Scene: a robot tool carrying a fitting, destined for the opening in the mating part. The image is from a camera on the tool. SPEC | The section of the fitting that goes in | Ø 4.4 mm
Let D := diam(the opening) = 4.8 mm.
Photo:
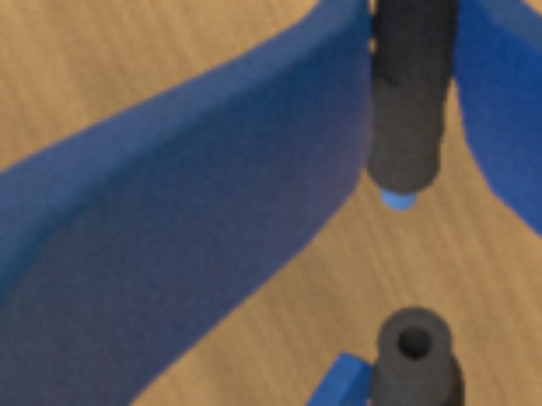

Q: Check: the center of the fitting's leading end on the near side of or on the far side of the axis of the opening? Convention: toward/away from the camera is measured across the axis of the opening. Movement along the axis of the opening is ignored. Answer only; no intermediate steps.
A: far side
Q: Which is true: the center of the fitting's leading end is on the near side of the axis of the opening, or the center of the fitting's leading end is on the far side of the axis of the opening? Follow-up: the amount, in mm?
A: 2 mm to the far side
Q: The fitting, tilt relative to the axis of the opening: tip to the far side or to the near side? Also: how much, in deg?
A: 6° to the far side
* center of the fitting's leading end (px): (399, 193)
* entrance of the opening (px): (414, 342)
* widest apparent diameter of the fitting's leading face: 37 px
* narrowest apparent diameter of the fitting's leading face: 34 px
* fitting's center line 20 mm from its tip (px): (407, 103)
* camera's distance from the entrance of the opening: 17.9 cm
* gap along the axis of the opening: 31 mm
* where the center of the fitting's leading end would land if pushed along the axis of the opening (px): (405, 327)
